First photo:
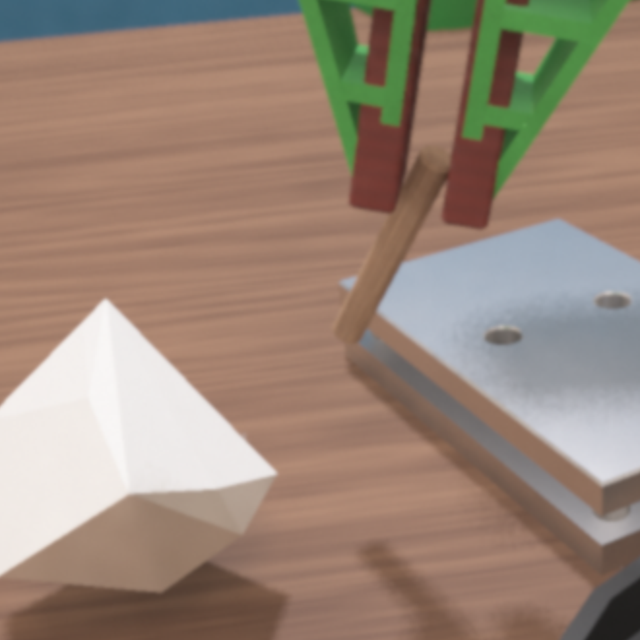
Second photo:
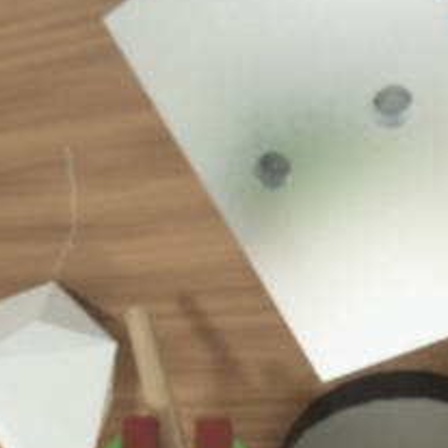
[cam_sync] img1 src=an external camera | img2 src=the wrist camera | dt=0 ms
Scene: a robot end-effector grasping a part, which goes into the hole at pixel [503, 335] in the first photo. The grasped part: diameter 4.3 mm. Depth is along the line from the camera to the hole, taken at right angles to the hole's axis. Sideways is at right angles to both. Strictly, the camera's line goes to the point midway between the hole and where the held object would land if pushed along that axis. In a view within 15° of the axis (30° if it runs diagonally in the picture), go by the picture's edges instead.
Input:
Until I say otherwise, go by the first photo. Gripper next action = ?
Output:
Swing the part's rear end 23° left and 24° to the far side, pivoting on its tip. Shift the part 22.3 mm right and 20.3 mm to the far side. Then push it straight in.
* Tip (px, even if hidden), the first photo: [346, 332]
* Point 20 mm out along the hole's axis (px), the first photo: [498, 213]
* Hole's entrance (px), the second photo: [272, 170]
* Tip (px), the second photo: [137, 312]
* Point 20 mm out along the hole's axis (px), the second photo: [254, 220]
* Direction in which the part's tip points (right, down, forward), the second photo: [-0.23, -0.82, 0.52]
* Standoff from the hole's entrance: 12.5 mm
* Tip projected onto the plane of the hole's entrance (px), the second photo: [154, 278]
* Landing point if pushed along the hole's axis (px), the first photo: [354, 412]
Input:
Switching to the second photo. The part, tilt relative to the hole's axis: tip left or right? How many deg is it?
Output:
32° left
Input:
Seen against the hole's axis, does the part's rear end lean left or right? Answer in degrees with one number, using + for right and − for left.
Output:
32
